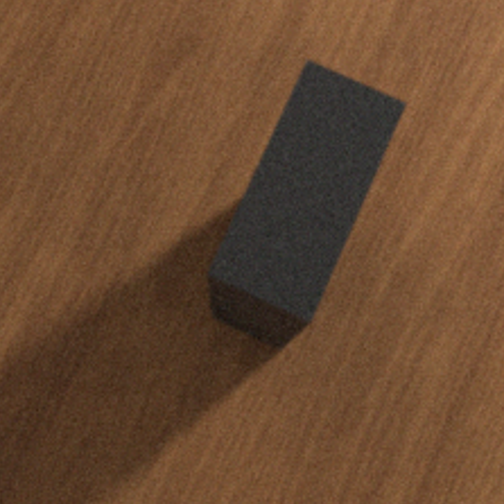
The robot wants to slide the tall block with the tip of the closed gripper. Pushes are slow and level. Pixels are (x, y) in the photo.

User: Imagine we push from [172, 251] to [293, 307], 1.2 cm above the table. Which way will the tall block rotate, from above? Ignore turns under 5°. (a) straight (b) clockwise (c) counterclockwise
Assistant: c
